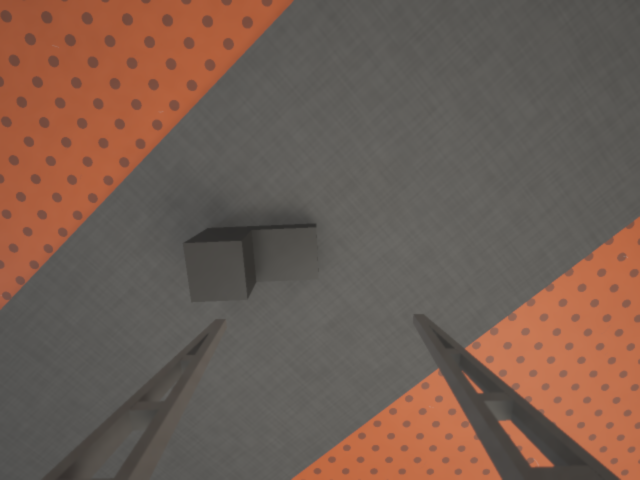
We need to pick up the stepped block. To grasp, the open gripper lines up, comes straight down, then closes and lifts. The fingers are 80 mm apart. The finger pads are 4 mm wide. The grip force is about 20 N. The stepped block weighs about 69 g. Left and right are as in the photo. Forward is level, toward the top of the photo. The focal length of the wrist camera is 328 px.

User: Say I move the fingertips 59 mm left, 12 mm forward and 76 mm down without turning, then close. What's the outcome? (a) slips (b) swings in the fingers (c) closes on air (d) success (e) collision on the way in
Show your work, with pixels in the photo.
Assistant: Open fingertips: (164, 250) and (288, 247)
Their height above the table: 22 mm
Way in: clear.
The fingers overlap it by 23 mm from their tips.
Width at the pads: 32 mm
Once gripped, the pads press on it head-on.
Weight: about 69 g
Center of mass: (244, 258), 15 mm horizontally from the middle of where it's gripped
The pads can hold that.
Answer: d
